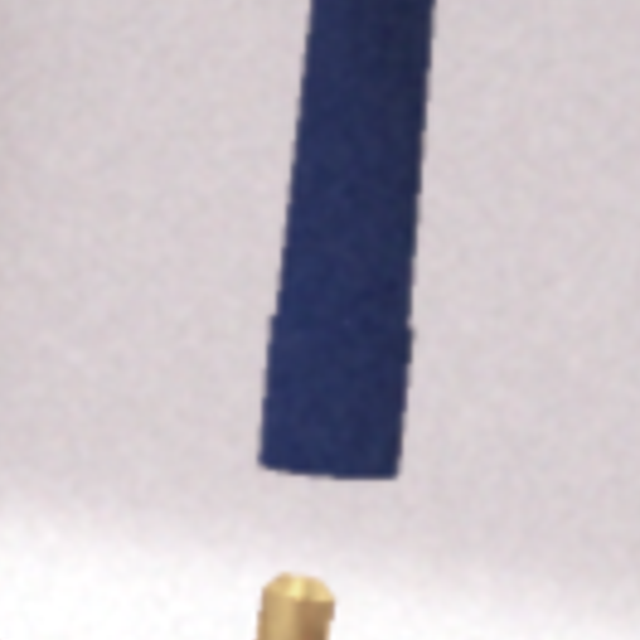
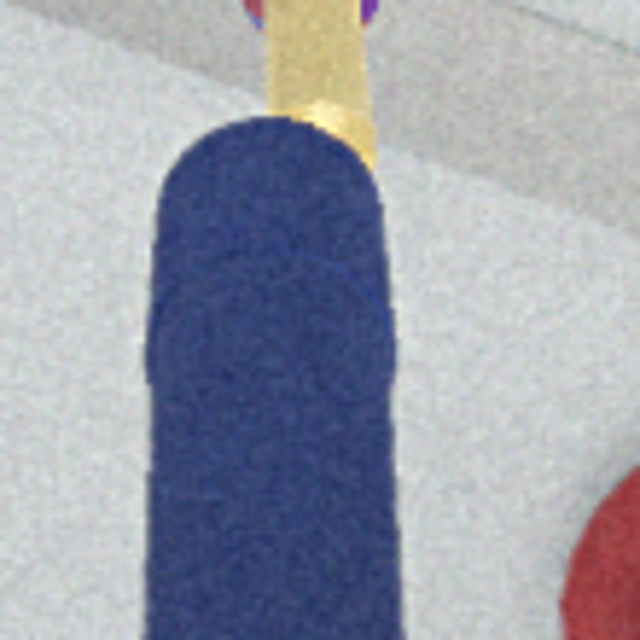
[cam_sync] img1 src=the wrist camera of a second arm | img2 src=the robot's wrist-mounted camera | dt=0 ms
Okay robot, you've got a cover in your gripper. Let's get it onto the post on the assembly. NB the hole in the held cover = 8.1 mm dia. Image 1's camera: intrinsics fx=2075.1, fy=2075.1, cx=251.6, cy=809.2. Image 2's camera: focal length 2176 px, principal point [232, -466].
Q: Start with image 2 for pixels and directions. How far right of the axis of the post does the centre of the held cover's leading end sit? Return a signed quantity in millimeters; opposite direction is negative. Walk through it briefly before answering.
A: Leading end at [269, 217], post at [321, 166]
Gap along the axis ≈ 10.2 mm
Pushed straight on, it lands at [268, 144]
Its miss has a component of 52.1 px left
Scale that way ≈ 15.09 px/mm
Offset = 52.1 / 15.09 = 3.5 mm
So: -3.5
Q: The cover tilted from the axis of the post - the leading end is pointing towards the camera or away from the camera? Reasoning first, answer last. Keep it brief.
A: If it were straight, the cover would be seen about 27° from end-on
It's seen about 31° from end-on
Its rear end leans 31 - 27 = 4° away from the camera, so its leading end points towards the camera
So: towards
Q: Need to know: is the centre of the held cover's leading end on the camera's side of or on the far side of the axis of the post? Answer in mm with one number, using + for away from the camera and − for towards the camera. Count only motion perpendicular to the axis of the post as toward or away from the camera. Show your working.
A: Image 2: leading end at [269, 217], post at [321, 166]
Image 1: leading end at [327, 472], post at [302, 577]
Let g be the gap along the axis, d the offset away from image 2's camera, and s the offset to the right in image 2
s ≈ -3.5 mm
In image 2 it looks 2.9 mm out along the axis: 0.43 g + 0.9 d + 0.02 s = 2.9
In image 1 it looks 10.6 mm out along the axis: 0.99 g - 0.03 d - 0.12 s = 10.6
Solving: g = 10.2 mm, d = -1.6 mm
So: -1.6
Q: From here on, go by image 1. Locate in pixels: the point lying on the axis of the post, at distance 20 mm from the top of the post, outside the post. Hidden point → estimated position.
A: [335, 372]
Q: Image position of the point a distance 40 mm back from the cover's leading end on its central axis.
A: [368, 44]
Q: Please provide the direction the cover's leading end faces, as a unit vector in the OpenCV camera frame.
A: [-0.09, 0.96, 0.25]
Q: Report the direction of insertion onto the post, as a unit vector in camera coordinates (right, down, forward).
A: [-0.16, 0.96, 0.24]
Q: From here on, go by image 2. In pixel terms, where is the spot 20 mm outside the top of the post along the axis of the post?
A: [331, 323]
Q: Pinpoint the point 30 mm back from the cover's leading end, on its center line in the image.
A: [272, 553]
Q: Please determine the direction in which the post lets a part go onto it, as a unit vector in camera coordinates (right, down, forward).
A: [0.01, -0.17, 0.99]
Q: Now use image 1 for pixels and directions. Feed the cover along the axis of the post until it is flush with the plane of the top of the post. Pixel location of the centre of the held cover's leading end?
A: [311, 574]
